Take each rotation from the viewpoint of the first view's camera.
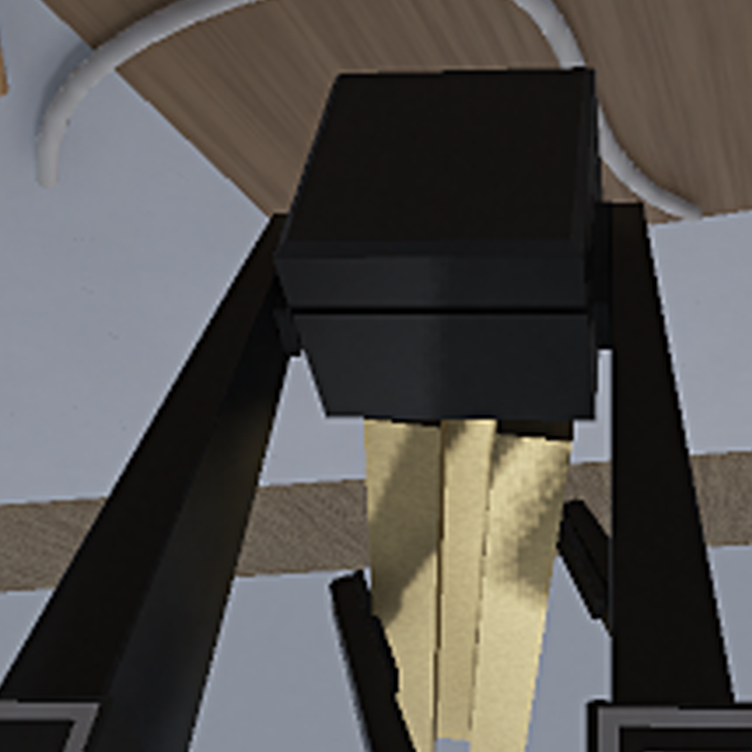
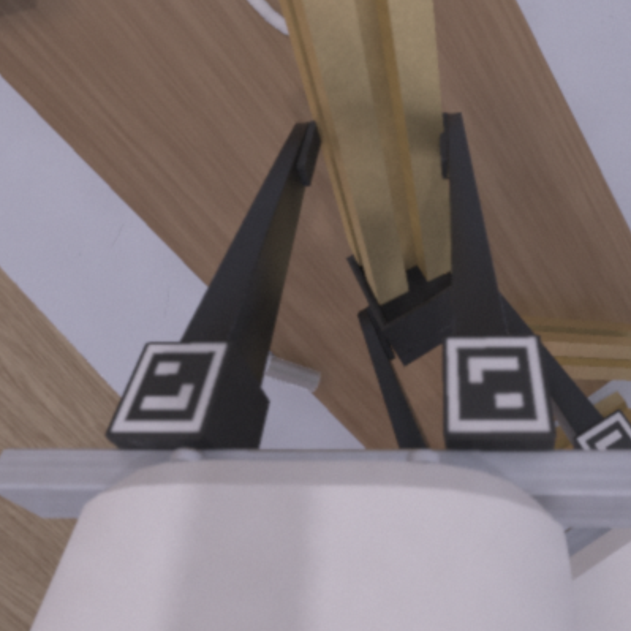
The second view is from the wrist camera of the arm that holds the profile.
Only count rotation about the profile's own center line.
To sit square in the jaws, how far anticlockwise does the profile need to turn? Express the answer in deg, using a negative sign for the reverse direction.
28.4
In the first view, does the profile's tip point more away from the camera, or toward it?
toward
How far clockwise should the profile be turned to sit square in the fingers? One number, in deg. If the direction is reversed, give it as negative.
-28.4
